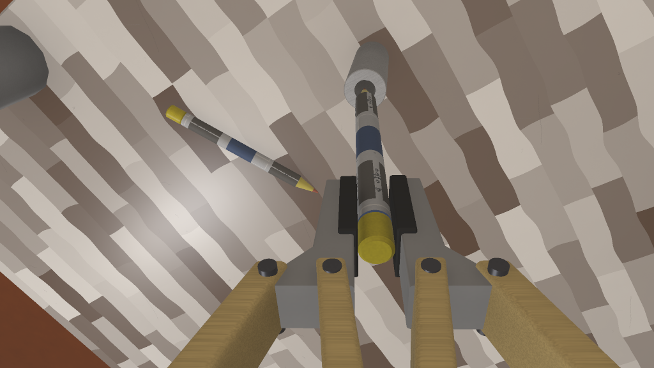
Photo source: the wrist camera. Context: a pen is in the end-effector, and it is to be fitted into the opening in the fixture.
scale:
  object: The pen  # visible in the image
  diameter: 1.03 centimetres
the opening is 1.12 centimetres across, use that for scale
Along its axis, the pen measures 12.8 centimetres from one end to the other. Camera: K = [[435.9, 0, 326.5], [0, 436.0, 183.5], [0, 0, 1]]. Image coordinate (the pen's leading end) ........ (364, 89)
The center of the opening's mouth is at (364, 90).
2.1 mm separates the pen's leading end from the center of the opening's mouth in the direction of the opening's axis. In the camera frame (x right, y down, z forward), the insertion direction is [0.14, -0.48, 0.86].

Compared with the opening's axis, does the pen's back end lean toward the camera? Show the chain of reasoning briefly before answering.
If it were straight, the pen would be seen about 17° from end-on
It's seen about 20° from end-on
Its back end leans 20 - 17 = 3° away from the camera, so its leading end points toward the camera
So: no
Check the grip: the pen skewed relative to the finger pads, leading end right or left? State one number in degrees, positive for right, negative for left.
0
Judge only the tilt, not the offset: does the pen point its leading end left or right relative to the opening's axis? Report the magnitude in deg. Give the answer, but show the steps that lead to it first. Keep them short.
Leading end at (364, 89)
50 mm back along its center line: (367, 129)
If it were straight, that would be at (356, 123)
The difference has a component of 12.0 px right
At about 2.36 px/mm, that's 12.0 / 2.36 = 5.1 mm
Its back end leans asin(5.1 / 50) = 6° that way, so its leading end points left
So: left, 6°
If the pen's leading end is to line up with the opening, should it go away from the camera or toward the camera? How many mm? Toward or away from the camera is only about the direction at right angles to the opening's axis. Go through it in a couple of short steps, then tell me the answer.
Leading end at (364, 89), opening at (364, 90)
Gap along the axis ≈ 2.1 mm
Pushed straight in, it lands at (364, 87)
Its miss has a component of 2.3 px toward the camera
Scale that way ≈ 1.86 px/mm
Offset = 2.3 / 1.86 = 1.2 mm
So: away, 1.2 mm
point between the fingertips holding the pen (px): (372, 197)
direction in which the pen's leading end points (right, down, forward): [0.05, -0.53, 0.85]
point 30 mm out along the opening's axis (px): (360, 109)
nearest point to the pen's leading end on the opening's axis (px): (364, 91)
